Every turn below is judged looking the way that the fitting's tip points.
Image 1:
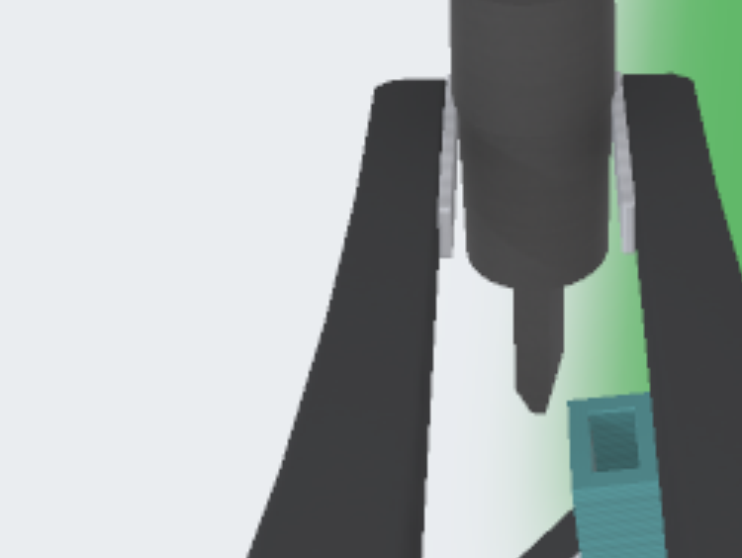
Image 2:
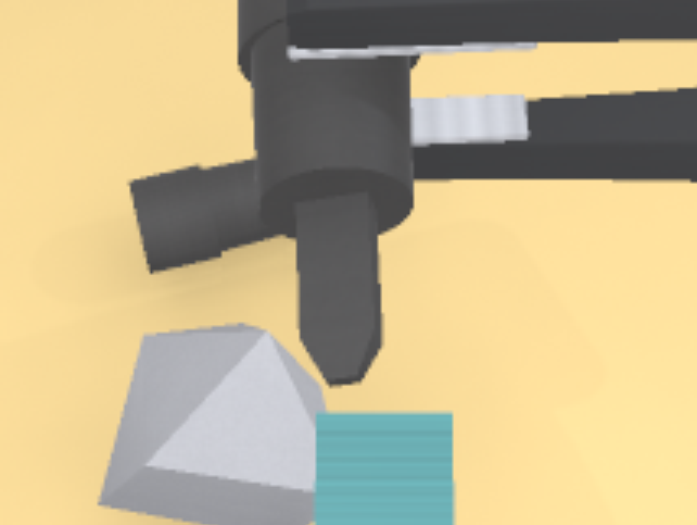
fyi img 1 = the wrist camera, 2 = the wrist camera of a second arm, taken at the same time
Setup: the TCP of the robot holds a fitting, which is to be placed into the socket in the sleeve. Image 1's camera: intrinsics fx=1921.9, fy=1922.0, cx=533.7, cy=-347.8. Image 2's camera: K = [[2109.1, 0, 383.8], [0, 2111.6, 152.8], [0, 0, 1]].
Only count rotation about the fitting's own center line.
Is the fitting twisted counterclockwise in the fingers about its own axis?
no
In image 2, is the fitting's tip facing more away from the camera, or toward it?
toward
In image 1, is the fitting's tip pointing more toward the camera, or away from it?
away
